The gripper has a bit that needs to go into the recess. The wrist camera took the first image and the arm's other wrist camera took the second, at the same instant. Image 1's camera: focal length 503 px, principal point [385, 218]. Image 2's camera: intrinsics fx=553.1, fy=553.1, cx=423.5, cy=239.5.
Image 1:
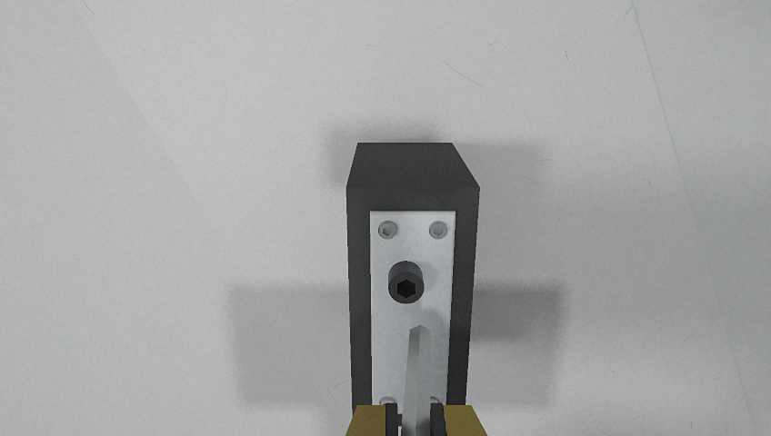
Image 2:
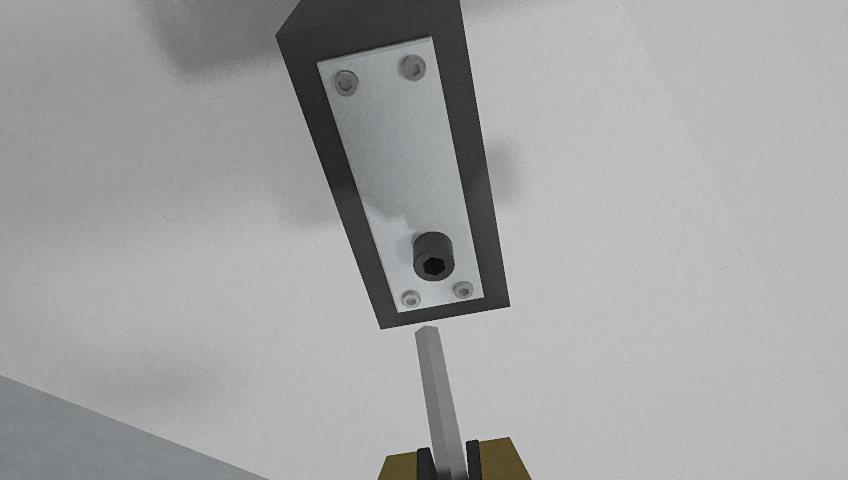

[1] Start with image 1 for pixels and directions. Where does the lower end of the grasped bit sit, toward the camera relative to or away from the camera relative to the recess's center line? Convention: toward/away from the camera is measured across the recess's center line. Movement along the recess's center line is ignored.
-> Away

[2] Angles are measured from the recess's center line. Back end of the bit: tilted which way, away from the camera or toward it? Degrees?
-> Toward the camera, 5°

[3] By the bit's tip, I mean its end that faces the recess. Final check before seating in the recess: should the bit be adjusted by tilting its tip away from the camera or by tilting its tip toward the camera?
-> It should be adjusted by tilting its tip 5° toward the camera.

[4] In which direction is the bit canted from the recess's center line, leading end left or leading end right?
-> Right

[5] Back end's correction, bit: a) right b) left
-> a

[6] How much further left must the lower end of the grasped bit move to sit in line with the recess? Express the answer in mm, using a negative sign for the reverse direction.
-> 3

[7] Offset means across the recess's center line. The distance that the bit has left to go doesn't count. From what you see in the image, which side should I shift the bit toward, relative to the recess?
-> The left
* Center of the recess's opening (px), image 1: [406, 288]
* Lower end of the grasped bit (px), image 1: [420, 334]
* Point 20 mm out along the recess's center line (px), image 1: [409, 323]
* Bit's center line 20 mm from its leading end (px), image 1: [418, 377]
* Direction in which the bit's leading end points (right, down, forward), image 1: [0.09, -0.27, 0.96]
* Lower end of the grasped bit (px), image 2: [427, 333]
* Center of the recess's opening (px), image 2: [434, 266]
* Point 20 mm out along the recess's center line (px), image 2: [437, 316]
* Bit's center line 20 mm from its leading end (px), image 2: [440, 405]
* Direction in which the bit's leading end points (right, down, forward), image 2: [-0.13, -0.61, 0.78]
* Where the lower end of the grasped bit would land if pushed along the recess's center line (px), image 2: [424, 267]
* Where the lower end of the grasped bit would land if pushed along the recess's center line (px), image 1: [414, 289]
